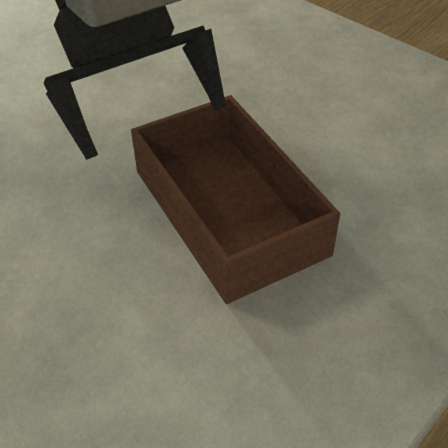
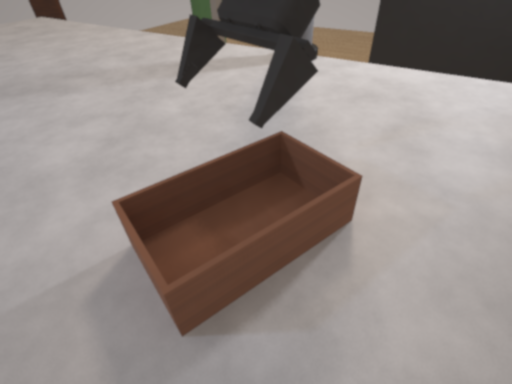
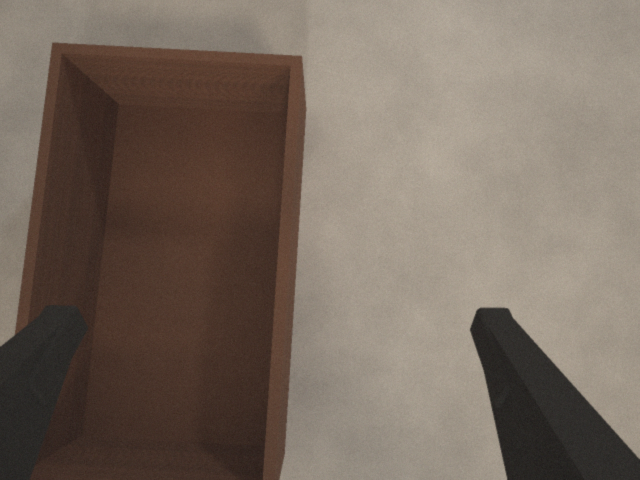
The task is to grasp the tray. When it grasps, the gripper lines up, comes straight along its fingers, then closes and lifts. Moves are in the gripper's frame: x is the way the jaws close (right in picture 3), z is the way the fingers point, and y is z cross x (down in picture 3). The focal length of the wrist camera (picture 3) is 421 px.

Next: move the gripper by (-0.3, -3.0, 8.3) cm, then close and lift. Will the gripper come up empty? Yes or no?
Yes

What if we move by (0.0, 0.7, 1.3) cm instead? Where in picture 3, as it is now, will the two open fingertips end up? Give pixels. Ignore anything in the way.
(114, 297) and (453, 299)

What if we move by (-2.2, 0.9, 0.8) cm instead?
(26, 314) and (372, 316)

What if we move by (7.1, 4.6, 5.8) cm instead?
(357, 282) and (580, 283)
